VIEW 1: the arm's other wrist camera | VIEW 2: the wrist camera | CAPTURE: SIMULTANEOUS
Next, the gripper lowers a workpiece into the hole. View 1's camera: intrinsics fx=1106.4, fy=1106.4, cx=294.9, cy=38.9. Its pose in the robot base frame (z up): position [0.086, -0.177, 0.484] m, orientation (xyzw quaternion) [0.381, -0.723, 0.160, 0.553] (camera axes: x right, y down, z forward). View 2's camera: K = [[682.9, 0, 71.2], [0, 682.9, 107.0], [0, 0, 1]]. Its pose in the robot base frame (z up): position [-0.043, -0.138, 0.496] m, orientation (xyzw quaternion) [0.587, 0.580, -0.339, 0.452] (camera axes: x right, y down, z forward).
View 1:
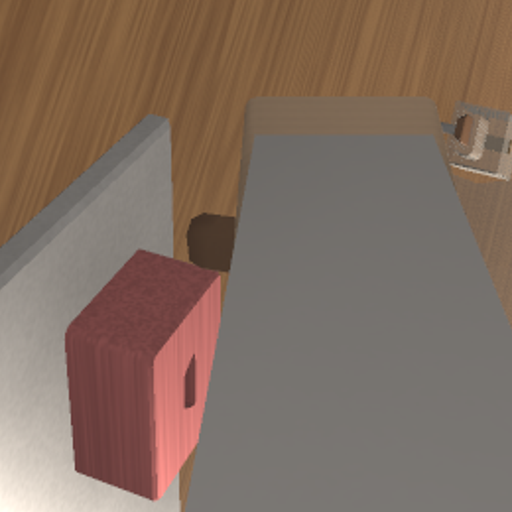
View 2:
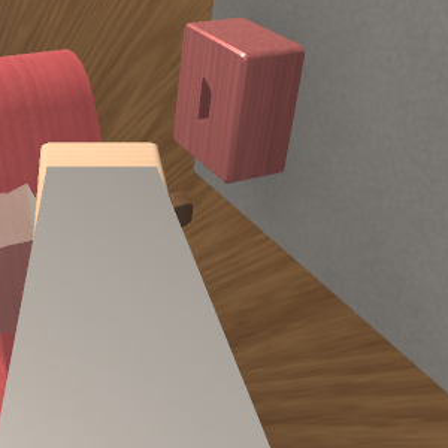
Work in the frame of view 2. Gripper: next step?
Tilt the workpiece's tail end 3 degrees up in the image and 6 degrees toward the camera, pivoting on its tip. Move the workpiece 17 mm up in the image and 11 mm toward the camera. Then slide it straight in.
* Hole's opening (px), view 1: (189,385)
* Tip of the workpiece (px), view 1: (191,243)
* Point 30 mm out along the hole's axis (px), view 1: (443,469)
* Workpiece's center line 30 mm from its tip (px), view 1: (470,286)
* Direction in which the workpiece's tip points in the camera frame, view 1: [-0.94, -0.08, 0.33]
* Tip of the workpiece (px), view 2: (189,210)
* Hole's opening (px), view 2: (204,102)
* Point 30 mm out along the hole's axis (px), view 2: (25,130)
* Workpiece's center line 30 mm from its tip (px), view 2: (19,256)
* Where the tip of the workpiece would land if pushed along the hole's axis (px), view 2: (192,209)
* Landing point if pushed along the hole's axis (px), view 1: (187,242)
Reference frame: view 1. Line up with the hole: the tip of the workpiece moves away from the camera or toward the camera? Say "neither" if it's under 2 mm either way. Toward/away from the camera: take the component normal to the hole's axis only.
Away
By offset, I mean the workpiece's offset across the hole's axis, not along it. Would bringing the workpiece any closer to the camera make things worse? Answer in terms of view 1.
Yes
